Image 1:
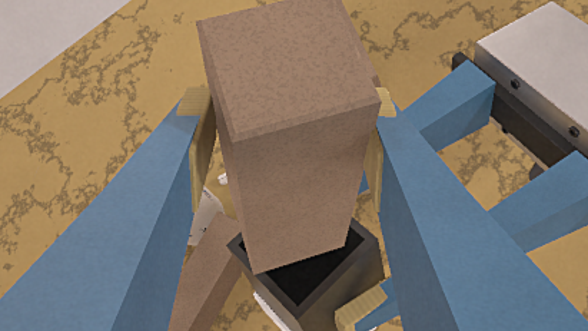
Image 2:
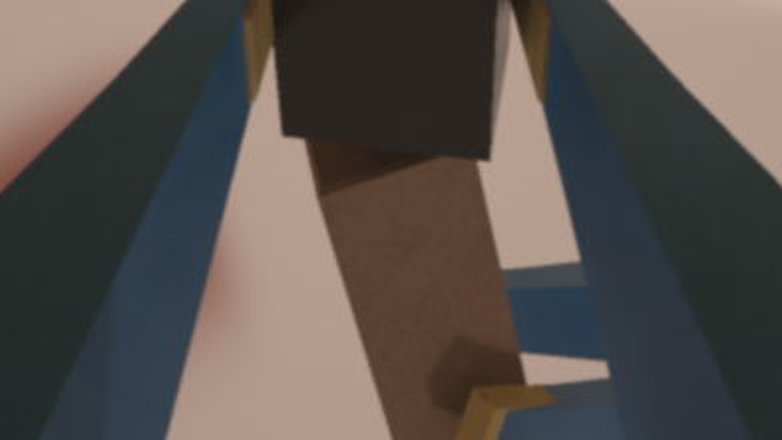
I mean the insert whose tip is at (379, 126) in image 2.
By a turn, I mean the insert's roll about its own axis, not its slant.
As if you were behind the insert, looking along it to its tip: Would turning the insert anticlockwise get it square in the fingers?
no

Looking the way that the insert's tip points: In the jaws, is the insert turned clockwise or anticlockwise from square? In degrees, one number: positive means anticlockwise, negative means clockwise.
18

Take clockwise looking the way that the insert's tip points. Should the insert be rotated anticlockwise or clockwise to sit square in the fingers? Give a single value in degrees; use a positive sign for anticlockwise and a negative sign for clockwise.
-18

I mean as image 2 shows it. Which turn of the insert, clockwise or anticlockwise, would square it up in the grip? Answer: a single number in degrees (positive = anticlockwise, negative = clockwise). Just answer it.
18
